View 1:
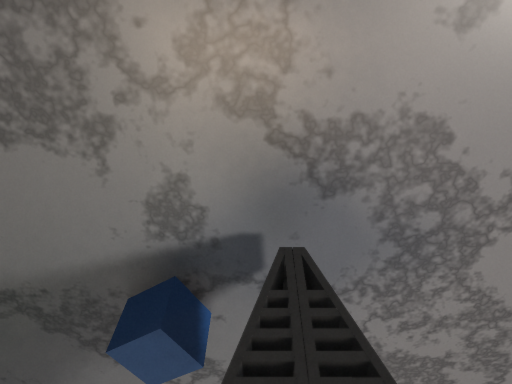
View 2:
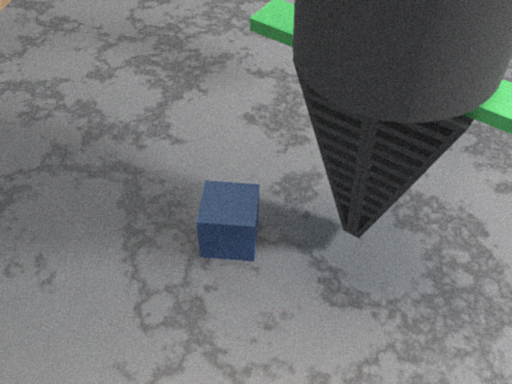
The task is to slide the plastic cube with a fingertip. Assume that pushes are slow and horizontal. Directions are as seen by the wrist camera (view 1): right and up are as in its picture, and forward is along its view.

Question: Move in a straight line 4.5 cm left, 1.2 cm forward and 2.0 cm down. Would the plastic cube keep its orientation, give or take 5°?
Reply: No

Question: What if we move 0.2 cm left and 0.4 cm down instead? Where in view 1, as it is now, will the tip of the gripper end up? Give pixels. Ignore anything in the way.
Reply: (283, 276)

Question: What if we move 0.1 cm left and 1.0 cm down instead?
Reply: (287, 297)

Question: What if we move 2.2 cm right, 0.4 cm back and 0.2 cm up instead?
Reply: (361, 260)
